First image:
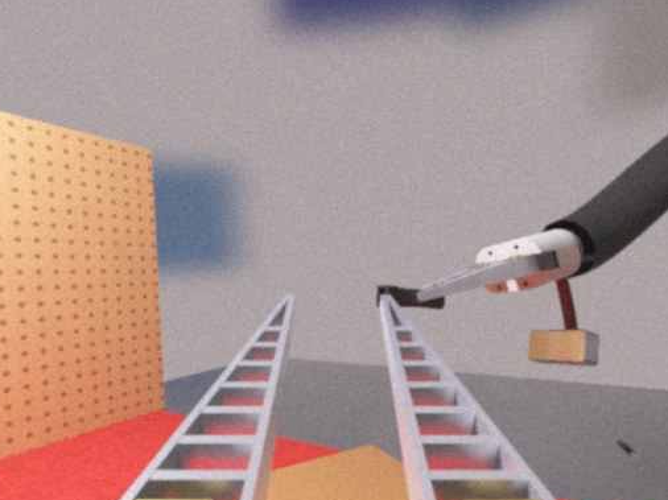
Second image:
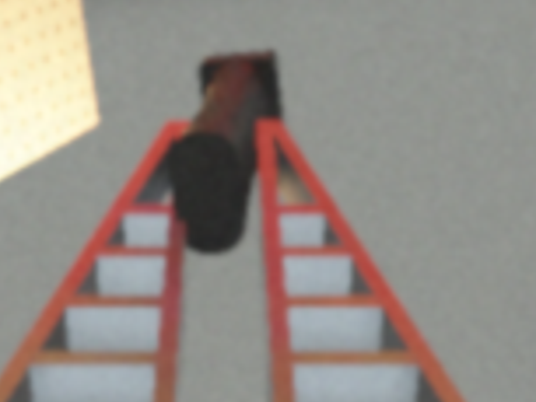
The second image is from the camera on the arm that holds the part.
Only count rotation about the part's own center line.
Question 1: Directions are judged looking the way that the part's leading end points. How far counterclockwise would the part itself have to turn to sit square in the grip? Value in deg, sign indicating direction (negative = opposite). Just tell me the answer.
-7
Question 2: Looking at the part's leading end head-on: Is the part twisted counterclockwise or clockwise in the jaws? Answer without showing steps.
Clockwise
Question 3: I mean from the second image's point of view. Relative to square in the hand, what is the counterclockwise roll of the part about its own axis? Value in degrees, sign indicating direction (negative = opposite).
7
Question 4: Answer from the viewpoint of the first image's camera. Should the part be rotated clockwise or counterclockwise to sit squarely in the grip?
Counterclockwise
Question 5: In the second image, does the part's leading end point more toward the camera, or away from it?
Away
